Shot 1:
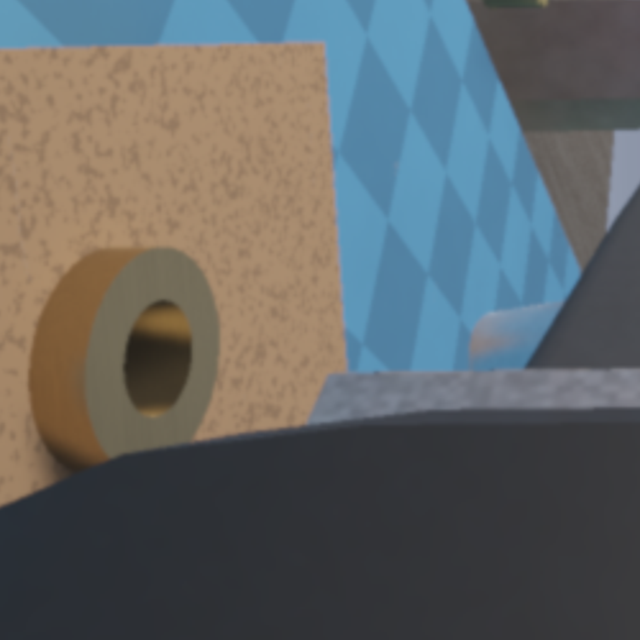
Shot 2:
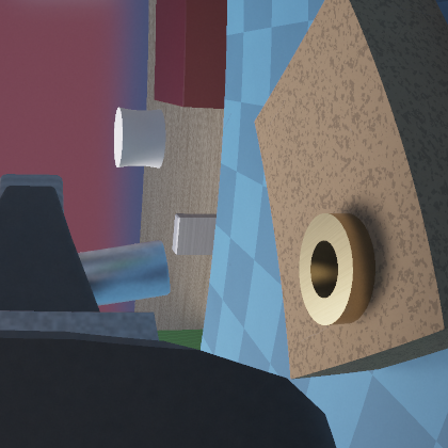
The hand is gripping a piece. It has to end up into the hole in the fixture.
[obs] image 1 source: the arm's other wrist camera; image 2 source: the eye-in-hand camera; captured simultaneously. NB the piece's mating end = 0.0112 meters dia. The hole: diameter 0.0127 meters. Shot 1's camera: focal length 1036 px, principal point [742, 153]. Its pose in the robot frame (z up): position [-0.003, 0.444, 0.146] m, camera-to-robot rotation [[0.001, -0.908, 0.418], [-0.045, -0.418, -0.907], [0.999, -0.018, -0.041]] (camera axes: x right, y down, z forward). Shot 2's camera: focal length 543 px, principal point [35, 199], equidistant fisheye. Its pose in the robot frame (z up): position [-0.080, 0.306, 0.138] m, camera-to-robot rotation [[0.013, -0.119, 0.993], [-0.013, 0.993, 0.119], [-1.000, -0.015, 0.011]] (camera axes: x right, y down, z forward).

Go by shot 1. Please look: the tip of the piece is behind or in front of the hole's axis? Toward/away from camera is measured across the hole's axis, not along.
behind
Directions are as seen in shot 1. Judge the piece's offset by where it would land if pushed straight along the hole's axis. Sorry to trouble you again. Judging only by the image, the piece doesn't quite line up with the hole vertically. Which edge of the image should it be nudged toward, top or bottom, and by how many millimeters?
Top, 1.0 mm
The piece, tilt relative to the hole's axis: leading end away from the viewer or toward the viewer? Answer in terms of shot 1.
away
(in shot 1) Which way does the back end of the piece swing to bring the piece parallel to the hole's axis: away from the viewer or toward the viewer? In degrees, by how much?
away, 9°
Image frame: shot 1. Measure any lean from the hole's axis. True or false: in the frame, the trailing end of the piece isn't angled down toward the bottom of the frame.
True
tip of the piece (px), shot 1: [491, 364]
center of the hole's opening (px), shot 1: [159, 357]
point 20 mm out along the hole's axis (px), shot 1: [336, 356]
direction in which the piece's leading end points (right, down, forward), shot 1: [-0.97, 0.18, 0.17]
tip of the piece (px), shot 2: [165, 267]
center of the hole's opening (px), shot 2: [323, 269]
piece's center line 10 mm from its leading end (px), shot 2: [116, 274]
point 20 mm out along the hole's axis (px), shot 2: [242, 271]
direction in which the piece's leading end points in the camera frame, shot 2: [0.98, -0.16, -0.12]
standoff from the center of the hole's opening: 3.70 cm
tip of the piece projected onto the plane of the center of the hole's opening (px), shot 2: [325, 264]
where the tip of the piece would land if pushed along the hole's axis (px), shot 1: [164, 367]
